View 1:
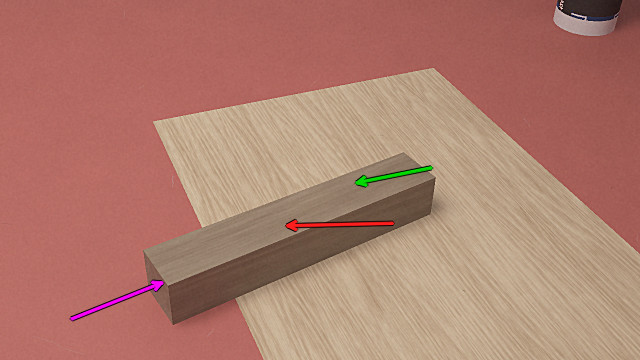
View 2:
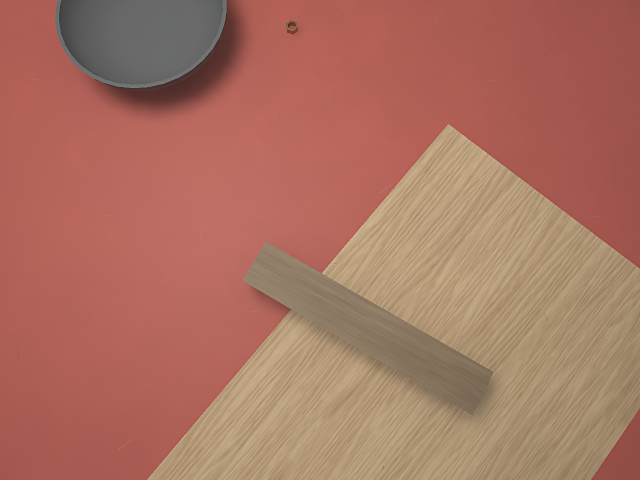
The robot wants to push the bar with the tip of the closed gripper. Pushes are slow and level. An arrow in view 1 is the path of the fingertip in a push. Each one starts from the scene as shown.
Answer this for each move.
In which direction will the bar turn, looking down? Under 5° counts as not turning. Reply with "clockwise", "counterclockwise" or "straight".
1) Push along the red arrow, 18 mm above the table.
counterclockwise
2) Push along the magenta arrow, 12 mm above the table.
straight
